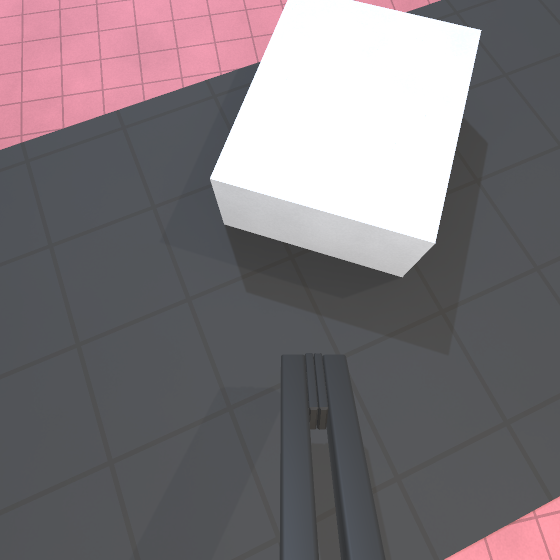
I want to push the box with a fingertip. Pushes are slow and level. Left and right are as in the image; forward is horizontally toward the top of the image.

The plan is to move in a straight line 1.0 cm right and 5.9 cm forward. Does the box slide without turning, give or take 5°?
Yes
